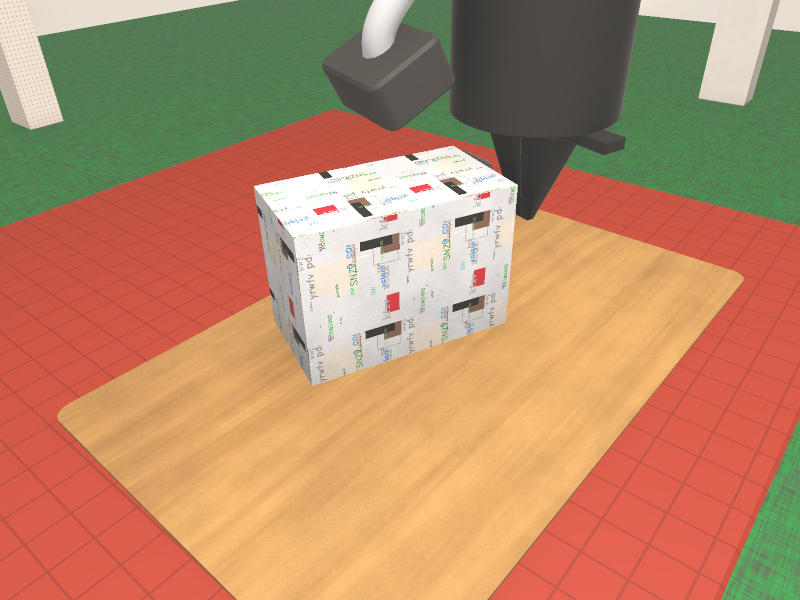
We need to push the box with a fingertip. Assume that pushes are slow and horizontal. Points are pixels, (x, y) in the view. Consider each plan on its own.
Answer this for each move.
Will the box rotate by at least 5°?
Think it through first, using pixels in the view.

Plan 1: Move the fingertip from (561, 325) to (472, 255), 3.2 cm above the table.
Center of mass: (387, 258)
Looking along the push, its line passes 5.1 cm right of the center of mass.
Pushing on the right turns it counterclockwise.
Answer: Yes.

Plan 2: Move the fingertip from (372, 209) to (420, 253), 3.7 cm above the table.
Center of mass: (387, 258)
Looking along the push, its line passes 2.2 cm left of the center of mass.
Pushing on the left turns it clockwise.
Answer: Yes.
